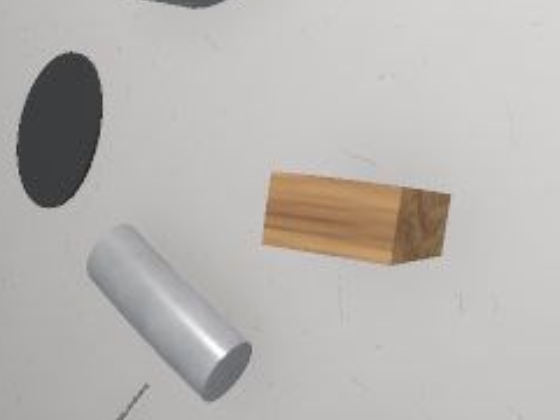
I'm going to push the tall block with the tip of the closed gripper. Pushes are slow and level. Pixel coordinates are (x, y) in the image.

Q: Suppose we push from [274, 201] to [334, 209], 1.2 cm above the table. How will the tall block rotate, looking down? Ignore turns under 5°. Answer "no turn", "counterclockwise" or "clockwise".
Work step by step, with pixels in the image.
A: In the image, it goes mostly right.
The center of mass is at [361, 216]. Projected to the push's height, it's at [380, 216].
The push's line passes through the center of mass.
Pushing right, through the center of mass, slides it with almost no turn.
Answer: no turn
